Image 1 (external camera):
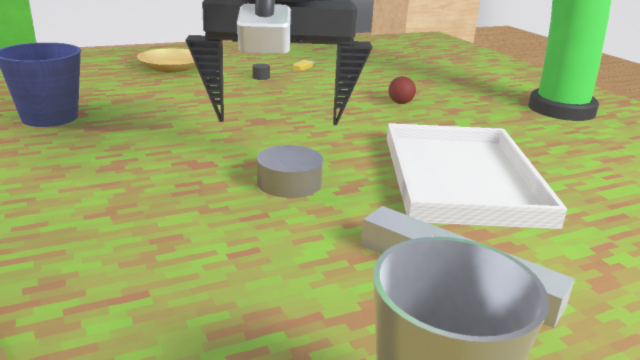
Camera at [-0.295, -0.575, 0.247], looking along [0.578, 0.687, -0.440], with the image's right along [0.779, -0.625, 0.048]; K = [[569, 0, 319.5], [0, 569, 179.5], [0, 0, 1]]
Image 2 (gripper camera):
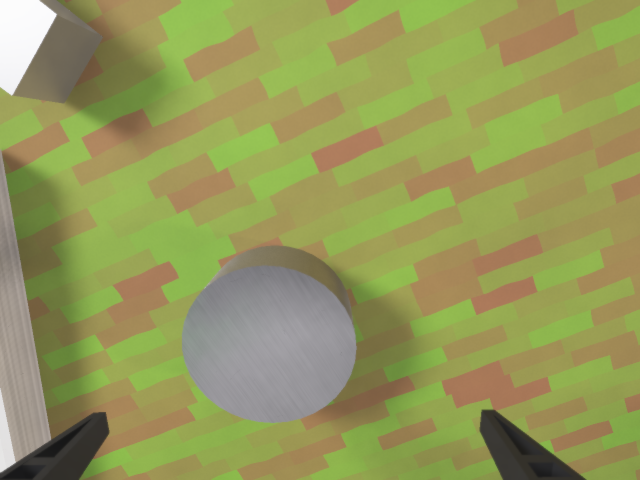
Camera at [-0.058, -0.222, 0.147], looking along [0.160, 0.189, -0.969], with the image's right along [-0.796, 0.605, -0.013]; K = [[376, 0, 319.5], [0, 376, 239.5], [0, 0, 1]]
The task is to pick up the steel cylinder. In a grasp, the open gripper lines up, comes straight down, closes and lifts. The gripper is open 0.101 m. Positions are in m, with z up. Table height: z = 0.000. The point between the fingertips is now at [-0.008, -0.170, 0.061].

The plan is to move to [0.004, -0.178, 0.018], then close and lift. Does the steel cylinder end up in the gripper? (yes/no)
yes
